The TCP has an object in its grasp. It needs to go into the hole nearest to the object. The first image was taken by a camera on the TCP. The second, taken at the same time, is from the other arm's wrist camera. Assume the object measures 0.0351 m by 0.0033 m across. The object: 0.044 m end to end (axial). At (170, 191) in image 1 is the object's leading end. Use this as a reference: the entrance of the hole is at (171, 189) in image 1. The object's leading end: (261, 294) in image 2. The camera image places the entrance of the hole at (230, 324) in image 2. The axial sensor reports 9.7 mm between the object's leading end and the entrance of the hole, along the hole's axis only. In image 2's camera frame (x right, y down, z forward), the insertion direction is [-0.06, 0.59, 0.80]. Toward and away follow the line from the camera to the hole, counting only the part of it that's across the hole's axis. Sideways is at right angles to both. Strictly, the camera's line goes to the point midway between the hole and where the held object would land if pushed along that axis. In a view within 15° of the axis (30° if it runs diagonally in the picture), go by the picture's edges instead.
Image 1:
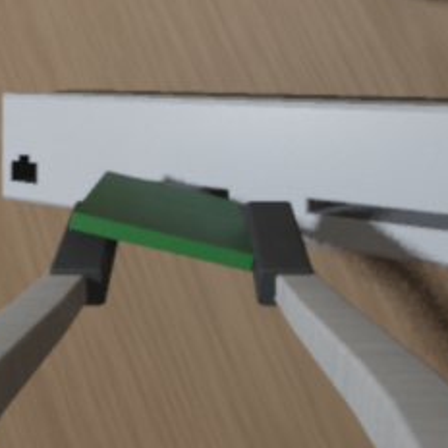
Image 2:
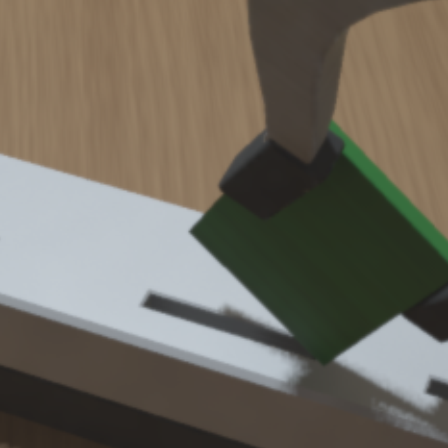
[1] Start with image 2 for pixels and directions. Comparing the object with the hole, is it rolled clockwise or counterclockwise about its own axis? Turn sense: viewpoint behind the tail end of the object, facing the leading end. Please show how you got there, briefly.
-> Across its leading end, its midline runs from (192, 226) to (327, 361)
Matched to the hole, that would run from (181, 241) to (337, 345)
So it's rolled about 14° clockwise
Final answer: clockwise
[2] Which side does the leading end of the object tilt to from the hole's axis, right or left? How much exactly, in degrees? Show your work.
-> Leading end at (261, 294)
30 mm back along its center line: (342, 224)
If it were straight, that would be at (257, 181)
The difference has a component of 82.5 px right
At about 6.11 px/mm, that's 82.5 / 6.11 = 13.5 mm
Its tail end leans asin(13.5 / 30) = 27° that way, so its leading end points left
Final answer: left, 27°
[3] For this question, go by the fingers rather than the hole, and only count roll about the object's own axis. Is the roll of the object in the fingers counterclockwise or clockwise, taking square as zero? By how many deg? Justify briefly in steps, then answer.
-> Across its leading end, its midline runs from (192, 226) to (327, 361)
Square in the fingers, that would run from (181, 241) to (337, 345)
So it's rolled about 14° clockwise
Final answer: clockwise, 14°
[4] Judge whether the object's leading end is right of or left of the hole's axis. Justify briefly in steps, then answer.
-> Leading end at (261, 294), hole at (230, 324)
Gap along the axis ≈ 9.7 mm
Pushed straight in, it lands at (262, 326)
Its miss has a component of 31.4 px right
Scale that way ≈ 5.24 px/mm
Offset = 31.4 / 5.24 = 6.0 mm
Final answer: right
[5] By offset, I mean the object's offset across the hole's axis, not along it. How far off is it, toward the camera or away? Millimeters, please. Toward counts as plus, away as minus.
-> +0.8 mm
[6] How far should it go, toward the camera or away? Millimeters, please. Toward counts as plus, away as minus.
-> -0.8 mm
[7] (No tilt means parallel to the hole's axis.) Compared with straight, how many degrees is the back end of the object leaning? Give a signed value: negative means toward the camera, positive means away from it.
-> -14°
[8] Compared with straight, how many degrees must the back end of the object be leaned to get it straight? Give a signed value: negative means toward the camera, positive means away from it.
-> +14°
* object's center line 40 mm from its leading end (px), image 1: (163, 236)
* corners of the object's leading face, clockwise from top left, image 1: (106, 170), (236, 201), (234, 213), (103, 182)
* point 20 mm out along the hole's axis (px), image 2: (225, 257)
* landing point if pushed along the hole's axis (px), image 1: (189, 185)
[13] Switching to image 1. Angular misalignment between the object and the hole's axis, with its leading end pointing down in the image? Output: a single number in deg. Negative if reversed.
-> -11
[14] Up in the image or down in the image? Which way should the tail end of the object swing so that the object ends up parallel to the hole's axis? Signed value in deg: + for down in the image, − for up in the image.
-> -11
